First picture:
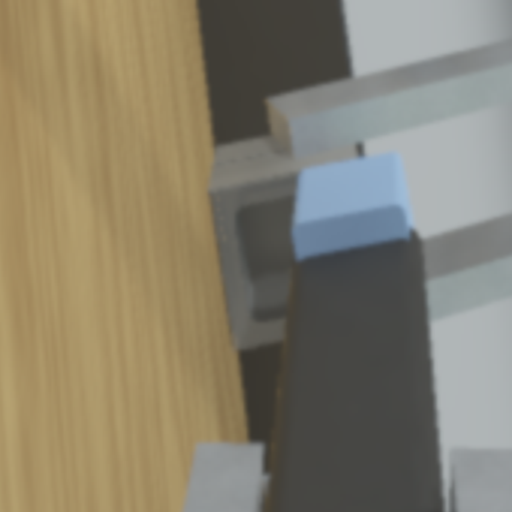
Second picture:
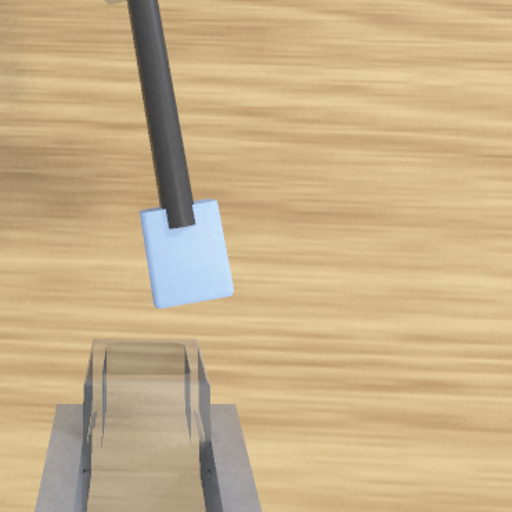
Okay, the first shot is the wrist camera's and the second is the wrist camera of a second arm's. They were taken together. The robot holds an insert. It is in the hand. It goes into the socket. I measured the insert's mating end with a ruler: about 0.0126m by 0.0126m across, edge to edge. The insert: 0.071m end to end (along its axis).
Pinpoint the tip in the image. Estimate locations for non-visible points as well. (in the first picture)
(358, 209)
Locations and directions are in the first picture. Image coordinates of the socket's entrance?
(296, 254)
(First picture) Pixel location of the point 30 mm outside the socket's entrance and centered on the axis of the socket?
(300, 347)
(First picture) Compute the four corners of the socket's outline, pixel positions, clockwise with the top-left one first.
(231, 208), (341, 184), (360, 300), (249, 325)
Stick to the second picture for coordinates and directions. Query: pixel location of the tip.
(191, 295)
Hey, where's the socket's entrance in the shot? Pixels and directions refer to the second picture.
(145, 357)
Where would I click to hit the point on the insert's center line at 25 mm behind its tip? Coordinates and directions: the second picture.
(165, 140)
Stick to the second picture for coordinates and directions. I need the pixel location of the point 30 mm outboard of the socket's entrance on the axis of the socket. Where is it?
(145, 178)
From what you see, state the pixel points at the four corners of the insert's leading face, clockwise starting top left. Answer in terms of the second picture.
(154, 295), (222, 283), (233, 295), (156, 309)
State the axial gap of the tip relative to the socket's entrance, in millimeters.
12
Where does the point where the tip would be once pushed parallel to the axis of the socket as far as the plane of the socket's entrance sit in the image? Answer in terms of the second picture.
(192, 379)
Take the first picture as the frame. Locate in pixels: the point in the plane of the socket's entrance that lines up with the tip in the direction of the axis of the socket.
(352, 181)
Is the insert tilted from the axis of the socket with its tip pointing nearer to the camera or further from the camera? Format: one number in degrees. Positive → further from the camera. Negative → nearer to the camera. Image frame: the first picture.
-9
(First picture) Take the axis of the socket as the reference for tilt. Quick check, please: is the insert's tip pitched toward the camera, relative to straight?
Yes
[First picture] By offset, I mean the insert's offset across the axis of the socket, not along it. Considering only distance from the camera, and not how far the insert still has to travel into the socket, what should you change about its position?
Move it farther from the camera
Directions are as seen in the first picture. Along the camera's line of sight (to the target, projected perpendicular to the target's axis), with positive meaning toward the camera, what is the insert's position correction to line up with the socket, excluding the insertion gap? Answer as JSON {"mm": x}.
{"mm": -8}
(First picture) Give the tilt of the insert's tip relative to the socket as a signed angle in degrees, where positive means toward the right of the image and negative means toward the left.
+5°
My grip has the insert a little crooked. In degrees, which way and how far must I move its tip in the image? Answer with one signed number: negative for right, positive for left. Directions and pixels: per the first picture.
5°
